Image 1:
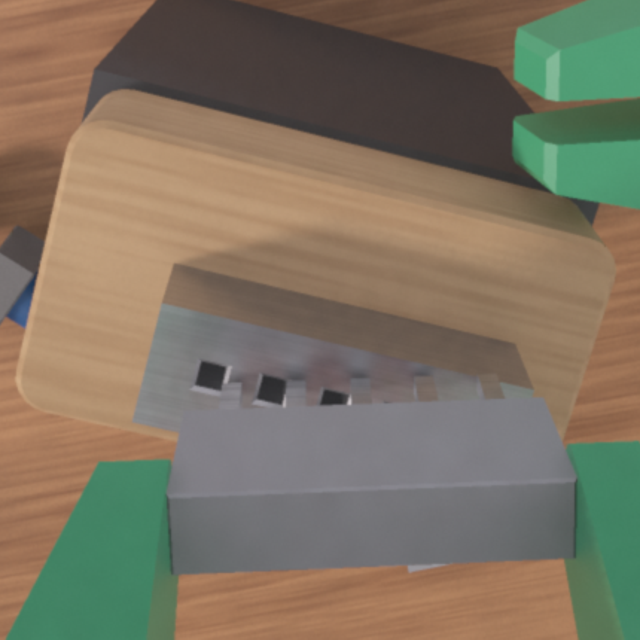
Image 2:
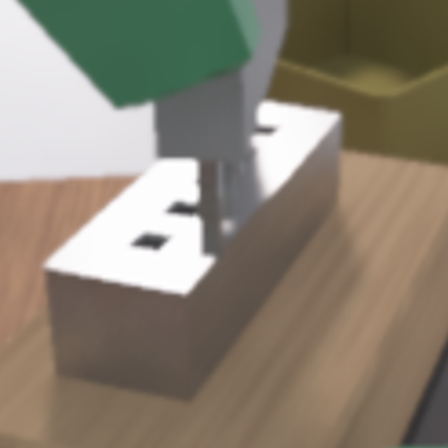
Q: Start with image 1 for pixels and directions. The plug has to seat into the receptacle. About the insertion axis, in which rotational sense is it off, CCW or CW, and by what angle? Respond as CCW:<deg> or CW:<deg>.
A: CCW:16.2
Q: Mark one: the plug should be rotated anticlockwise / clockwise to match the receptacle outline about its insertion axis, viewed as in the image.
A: clockwise
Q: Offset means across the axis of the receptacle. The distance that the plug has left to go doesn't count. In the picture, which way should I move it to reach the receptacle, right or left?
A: left
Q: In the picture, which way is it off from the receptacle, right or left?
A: right
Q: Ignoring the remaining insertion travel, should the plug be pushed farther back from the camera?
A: Yes.
